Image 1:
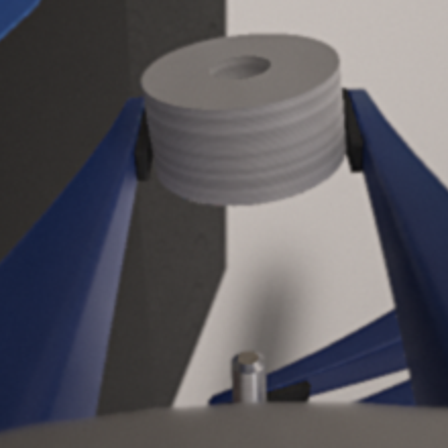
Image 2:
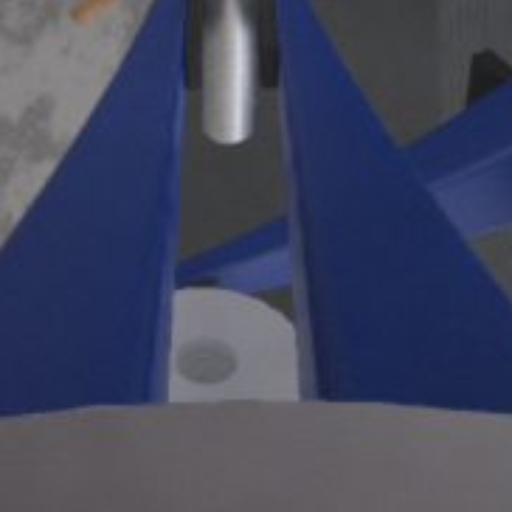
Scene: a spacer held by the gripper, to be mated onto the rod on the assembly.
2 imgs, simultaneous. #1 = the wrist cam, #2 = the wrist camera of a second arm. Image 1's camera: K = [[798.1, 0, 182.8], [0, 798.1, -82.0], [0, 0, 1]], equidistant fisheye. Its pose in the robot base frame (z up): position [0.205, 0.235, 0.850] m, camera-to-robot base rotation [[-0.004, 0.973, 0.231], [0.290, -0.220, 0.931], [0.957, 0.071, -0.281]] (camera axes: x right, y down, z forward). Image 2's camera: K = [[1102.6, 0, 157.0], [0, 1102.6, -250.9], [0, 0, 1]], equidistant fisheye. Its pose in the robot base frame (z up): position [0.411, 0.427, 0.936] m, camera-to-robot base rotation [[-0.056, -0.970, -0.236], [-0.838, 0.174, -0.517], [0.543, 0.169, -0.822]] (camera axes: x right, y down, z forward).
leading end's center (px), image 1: (250, 157)
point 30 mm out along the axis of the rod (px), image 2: (225, 284)
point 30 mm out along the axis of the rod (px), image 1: (244, 240)
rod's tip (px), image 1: (248, 357)
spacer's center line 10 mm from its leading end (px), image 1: (244, 106)
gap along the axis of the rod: 45.4 mm

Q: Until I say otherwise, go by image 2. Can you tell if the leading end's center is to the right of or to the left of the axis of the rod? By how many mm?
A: left, 3.0 mm

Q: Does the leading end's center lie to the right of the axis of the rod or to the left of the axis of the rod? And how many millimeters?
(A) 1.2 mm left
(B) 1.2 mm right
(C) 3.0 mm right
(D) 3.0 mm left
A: D
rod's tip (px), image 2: (228, 135)
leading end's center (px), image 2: (205, 360)
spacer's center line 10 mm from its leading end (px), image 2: (202, 395)
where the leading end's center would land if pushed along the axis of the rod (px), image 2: (206, 147)

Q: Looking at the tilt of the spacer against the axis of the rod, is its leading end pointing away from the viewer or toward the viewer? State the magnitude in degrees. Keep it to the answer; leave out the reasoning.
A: toward, 3 degrees

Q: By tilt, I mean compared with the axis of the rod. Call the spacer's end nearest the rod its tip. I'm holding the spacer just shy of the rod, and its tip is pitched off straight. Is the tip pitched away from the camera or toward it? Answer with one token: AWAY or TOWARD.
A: TOWARD
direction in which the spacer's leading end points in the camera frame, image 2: [0.03, -0.94, -0.35]
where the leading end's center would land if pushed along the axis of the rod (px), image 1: (255, 344)

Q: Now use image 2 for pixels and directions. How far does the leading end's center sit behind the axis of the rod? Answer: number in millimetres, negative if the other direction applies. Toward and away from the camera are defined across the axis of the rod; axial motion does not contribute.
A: -2.9

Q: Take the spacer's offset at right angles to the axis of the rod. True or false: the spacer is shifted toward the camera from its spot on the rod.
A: True

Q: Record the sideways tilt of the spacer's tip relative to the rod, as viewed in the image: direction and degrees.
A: Right, 3°

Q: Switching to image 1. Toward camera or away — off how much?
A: 3.8 mm away from the camera.

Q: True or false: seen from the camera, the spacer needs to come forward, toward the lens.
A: True

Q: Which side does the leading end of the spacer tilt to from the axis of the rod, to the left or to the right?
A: right
